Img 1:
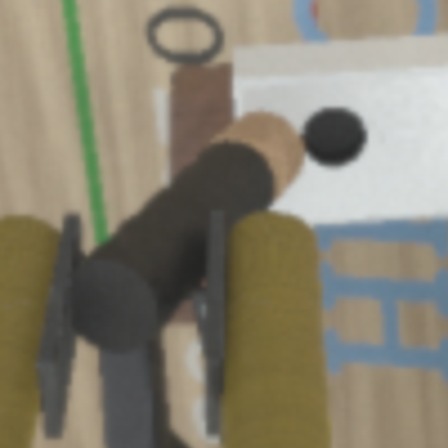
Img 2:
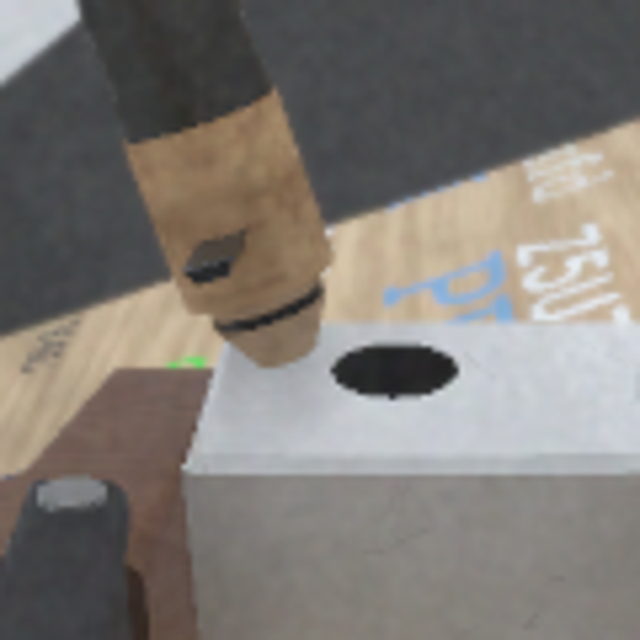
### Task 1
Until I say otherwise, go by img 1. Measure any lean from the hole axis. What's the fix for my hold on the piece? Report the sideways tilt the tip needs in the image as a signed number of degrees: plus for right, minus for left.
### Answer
-17.6°

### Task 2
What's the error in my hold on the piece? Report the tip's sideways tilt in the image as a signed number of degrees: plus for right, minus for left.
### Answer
17.6°

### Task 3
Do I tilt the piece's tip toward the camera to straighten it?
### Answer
Yes.

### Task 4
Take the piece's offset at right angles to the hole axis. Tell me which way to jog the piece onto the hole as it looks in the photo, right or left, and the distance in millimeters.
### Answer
Right, 9 millimeters

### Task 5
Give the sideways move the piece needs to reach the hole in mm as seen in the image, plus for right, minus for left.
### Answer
+9 mm

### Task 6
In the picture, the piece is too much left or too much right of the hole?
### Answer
Too much left
